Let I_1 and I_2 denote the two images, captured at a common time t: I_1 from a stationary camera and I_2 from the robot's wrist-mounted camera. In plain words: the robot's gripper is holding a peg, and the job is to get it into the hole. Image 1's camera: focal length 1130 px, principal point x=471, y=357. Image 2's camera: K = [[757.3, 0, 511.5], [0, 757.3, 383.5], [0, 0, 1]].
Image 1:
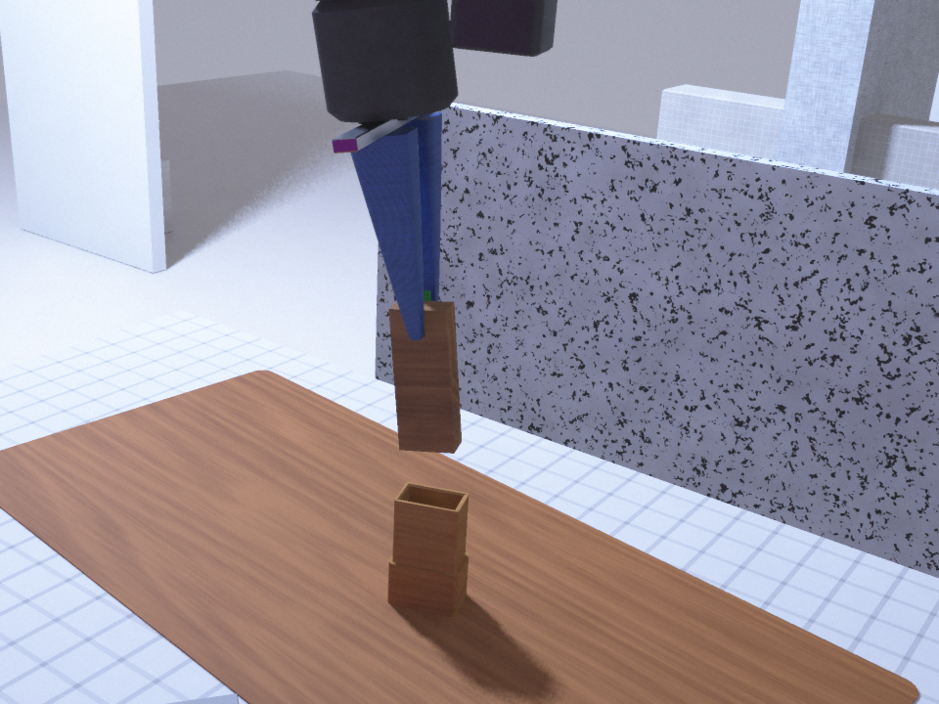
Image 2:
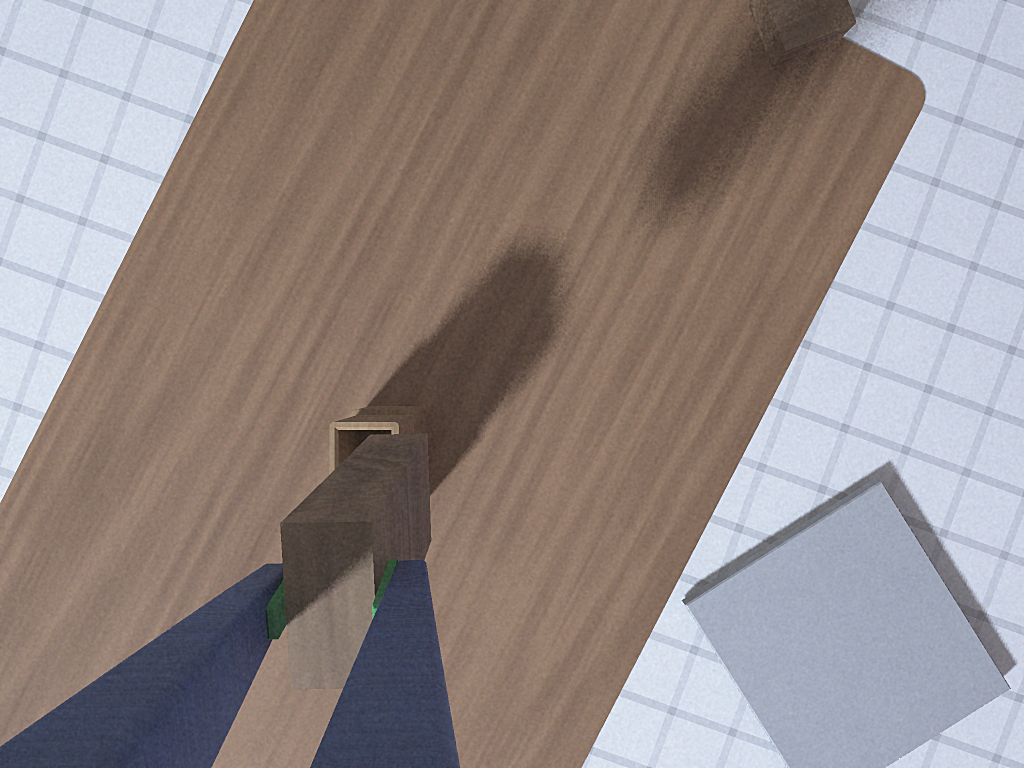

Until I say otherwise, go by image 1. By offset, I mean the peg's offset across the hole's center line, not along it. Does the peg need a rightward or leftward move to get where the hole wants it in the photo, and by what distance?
Rightward, 2 mm
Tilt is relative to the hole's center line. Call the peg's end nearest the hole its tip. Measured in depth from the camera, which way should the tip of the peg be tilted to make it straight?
Away from the camera
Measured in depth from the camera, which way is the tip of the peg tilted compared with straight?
Toward the camera
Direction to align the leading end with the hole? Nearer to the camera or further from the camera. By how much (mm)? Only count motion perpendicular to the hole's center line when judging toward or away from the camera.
further, 17 mm
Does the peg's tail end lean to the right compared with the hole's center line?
no
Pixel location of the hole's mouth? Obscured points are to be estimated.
x=431, y=496
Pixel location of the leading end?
x=430, y=445
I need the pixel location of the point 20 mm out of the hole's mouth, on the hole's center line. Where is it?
x=433, y=463
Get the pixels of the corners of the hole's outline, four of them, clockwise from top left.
x=409, y=484, x=463, y=494, x=454, y=509, x=399, y=498
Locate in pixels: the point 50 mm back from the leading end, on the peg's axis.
x=424, y=353
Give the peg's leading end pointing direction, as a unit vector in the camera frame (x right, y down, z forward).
[0.05, 0.94, 0.33]
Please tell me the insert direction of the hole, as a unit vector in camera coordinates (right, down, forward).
[-0.05, 0.92, 0.38]
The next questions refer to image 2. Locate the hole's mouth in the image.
x=364, y=478
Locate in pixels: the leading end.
x=401, y=488
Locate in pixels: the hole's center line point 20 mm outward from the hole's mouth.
x=351, y=488
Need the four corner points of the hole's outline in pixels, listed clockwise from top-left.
x=337, y=430, x=390, y=430, x=391, y=527, x=338, y=527
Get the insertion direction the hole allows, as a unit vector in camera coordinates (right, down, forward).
[-0.01, -0.02, 1.00]
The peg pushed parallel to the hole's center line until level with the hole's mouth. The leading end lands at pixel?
x=418, y=468
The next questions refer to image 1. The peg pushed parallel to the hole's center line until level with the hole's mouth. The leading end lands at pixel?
x=427, y=512
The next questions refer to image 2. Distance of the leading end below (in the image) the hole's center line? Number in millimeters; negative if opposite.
-3
